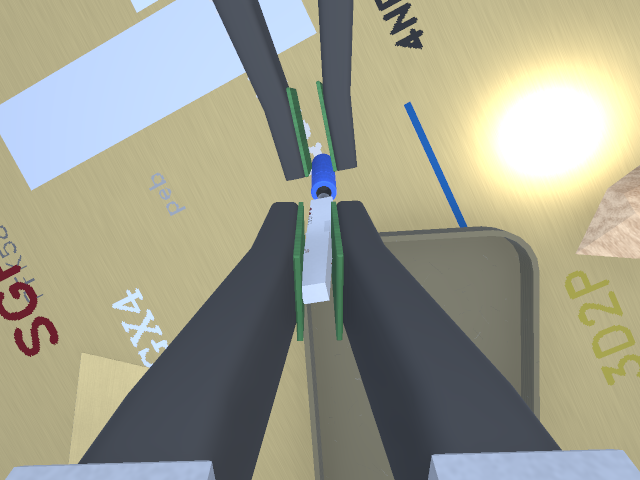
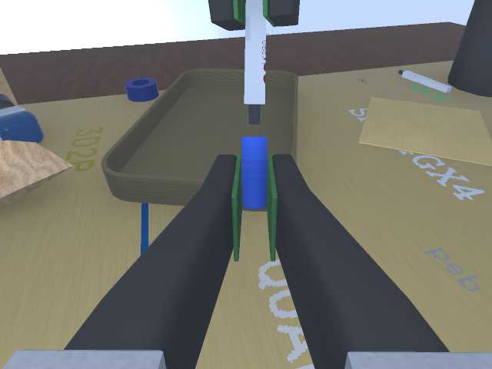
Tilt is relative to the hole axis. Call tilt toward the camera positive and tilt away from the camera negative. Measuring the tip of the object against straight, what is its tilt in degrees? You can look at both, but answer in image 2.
-9°
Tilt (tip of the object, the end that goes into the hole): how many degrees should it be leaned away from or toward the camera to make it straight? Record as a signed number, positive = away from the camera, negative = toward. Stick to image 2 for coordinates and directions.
-9°
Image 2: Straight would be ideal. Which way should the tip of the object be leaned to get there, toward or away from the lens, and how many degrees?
Toward the lens, 9°
